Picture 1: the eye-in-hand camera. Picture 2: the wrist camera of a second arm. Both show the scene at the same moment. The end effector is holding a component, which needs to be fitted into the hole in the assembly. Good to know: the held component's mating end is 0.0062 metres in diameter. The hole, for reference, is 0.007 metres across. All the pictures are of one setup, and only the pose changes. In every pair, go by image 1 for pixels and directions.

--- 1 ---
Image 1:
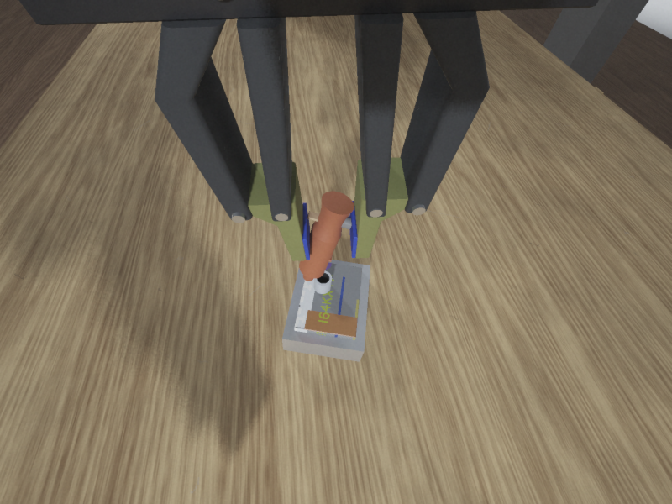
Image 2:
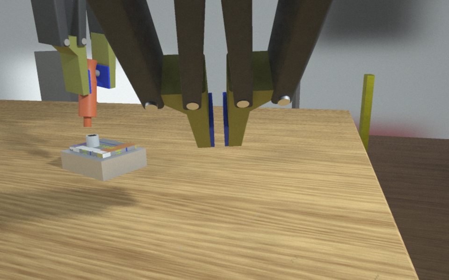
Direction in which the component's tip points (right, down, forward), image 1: [-0.29, 0.62, 0.73]

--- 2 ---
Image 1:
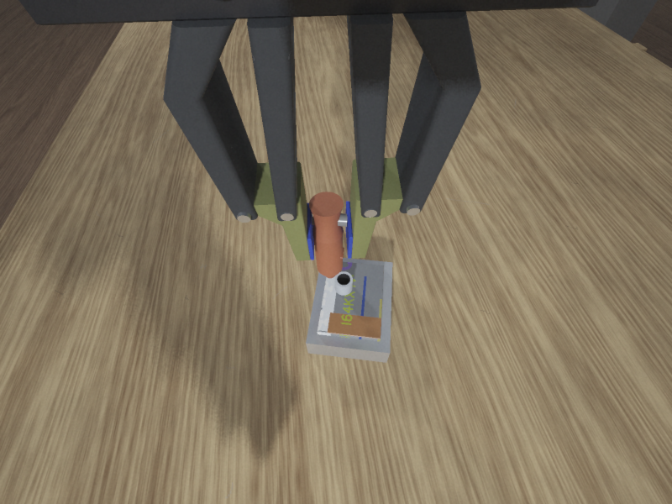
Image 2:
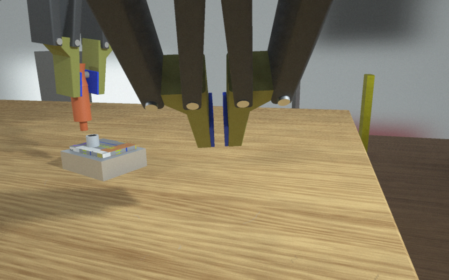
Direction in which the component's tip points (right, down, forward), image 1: [0.02, 0.58, 0.81]

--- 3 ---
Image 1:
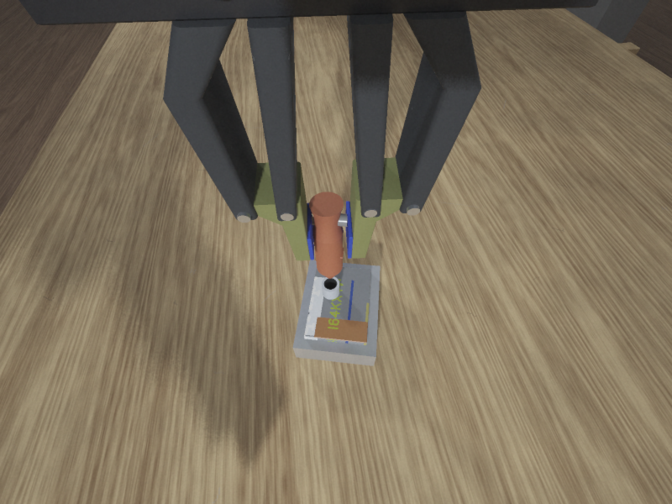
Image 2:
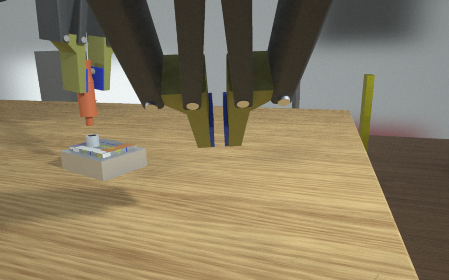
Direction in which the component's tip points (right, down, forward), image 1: [0.01, 0.58, 0.81]
